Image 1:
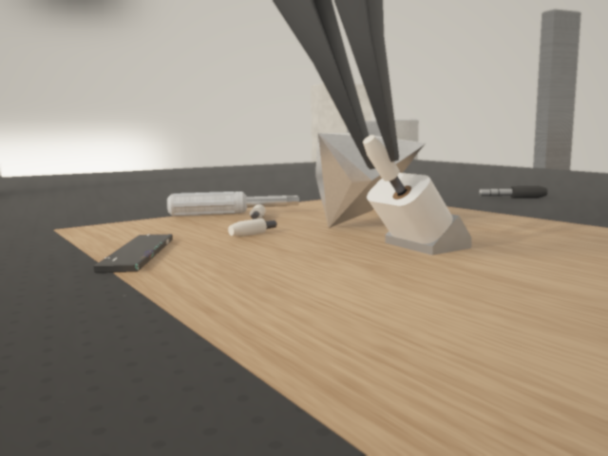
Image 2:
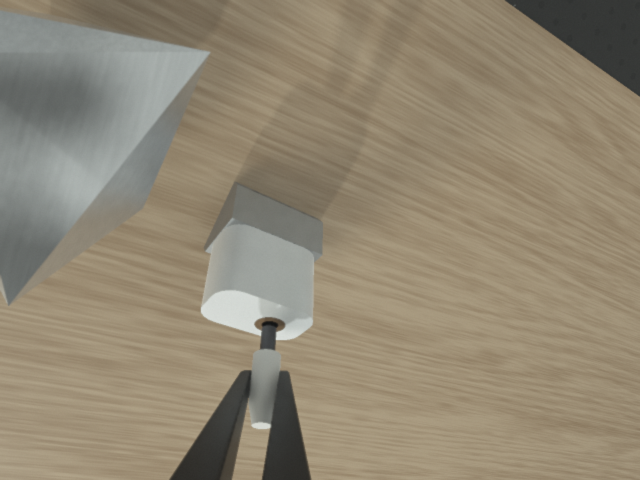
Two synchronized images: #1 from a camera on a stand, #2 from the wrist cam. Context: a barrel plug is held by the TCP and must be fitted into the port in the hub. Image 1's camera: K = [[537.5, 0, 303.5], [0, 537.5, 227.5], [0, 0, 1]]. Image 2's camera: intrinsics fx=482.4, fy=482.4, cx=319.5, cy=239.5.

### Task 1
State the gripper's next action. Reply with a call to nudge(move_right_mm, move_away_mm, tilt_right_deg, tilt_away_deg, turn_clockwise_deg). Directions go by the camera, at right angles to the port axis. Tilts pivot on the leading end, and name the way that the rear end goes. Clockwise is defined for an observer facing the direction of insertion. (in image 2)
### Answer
nudge(0.2, 0.2, 0, 0, 0)
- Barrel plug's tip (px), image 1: (401, 190)
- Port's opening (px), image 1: (402, 192)
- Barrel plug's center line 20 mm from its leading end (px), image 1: (383, 162)
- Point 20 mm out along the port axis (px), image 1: (384, 163)
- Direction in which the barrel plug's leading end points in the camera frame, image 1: [0.54, 0.71, 0.45]
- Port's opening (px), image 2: (269, 324)
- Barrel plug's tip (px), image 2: (269, 327)
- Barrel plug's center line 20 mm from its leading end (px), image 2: (265, 380)
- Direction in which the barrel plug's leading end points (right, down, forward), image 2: [0.00, -0.78, 0.63]
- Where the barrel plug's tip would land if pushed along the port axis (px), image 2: (269, 324)
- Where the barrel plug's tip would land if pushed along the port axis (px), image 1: (401, 192)
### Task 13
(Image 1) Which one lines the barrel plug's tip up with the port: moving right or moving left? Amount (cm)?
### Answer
0.0 cm
